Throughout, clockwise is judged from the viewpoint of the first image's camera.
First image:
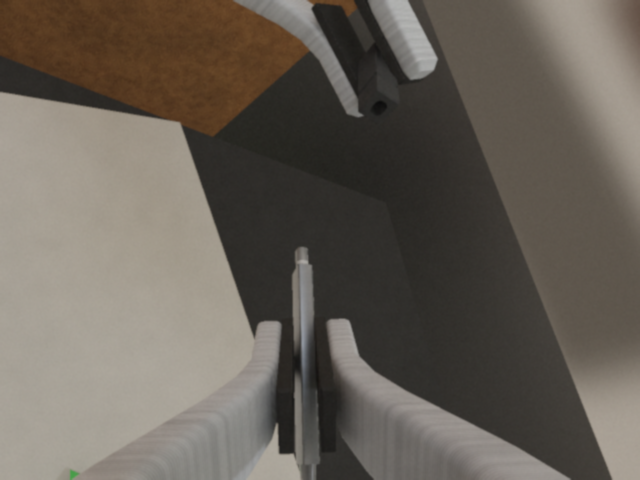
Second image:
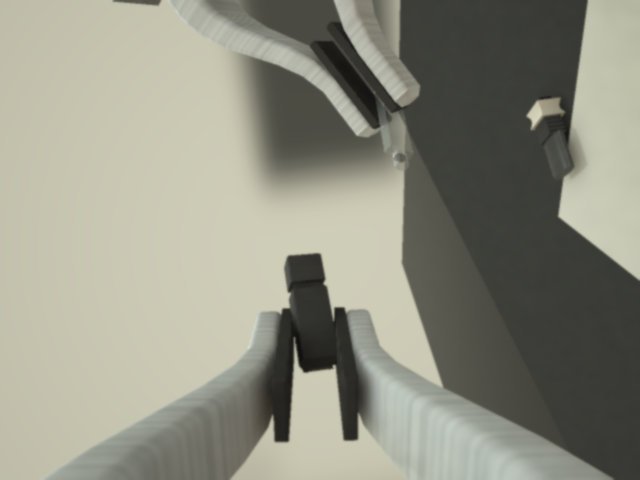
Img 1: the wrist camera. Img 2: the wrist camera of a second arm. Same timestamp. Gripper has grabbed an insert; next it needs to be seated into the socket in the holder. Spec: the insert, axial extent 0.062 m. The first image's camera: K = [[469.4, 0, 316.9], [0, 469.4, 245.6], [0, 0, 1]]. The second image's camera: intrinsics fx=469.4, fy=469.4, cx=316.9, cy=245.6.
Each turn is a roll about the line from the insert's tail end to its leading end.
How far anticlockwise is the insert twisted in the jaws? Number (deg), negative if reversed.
-13.0
